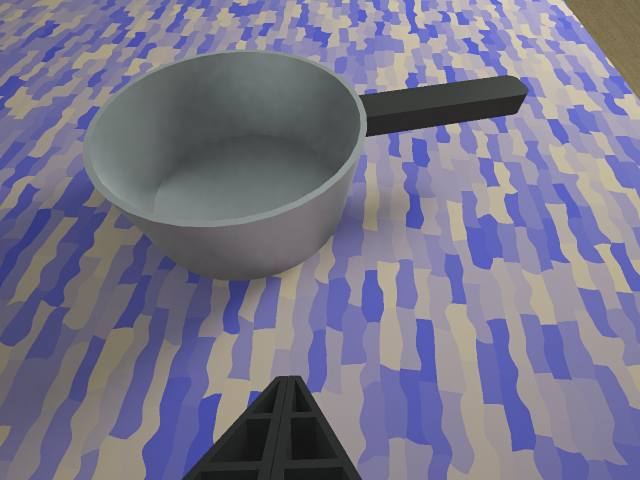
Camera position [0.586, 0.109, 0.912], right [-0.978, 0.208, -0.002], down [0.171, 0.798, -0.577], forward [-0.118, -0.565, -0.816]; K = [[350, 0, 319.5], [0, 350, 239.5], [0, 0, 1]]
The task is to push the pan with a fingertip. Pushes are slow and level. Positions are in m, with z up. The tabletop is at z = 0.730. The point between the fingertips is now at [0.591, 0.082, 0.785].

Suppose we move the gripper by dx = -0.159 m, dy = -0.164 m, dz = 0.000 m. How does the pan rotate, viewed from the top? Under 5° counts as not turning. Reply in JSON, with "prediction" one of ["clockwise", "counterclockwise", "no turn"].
{"prediction": "counterclockwise"}

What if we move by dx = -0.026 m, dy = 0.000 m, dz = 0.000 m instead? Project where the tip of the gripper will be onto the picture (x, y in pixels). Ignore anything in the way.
[363, 378]

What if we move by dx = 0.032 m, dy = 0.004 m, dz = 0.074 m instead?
[42, 365]

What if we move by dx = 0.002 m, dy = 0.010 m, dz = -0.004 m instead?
[289, 432]
